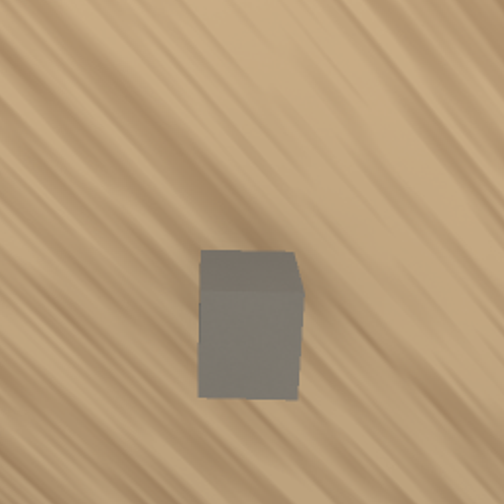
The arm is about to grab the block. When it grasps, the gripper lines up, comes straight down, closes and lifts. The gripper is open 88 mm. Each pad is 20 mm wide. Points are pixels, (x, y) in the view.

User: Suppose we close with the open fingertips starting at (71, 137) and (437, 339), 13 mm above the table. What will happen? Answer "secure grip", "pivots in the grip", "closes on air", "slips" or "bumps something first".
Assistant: slips
